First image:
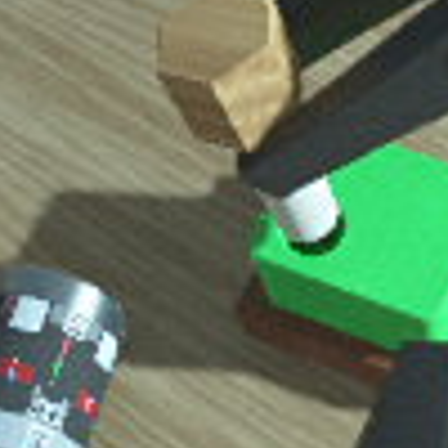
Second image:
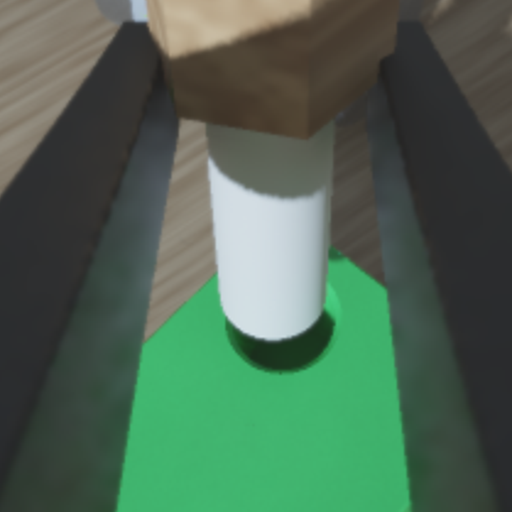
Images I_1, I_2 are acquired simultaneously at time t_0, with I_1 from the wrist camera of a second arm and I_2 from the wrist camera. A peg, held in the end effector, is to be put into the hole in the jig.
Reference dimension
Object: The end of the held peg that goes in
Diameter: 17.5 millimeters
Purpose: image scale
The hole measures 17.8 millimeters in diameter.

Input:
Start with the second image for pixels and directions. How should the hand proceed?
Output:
Tilt the peg's top 4° left and 6° to the near side, pivoting on its tip. Shift the peg 1 mm right and 1 mm to the near side. Then guide it straight in.
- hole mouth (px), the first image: (312, 227)
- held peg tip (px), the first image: (307, 215)
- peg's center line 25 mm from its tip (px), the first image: (282, 167)
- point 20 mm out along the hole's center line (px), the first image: (302, 191)
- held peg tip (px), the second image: (273, 291)
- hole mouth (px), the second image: (283, 317)
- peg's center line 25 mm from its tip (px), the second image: (271, 198)
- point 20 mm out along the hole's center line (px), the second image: (274, 262)
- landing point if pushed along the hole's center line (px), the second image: (277, 315)
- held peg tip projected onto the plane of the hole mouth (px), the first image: (311, 230)
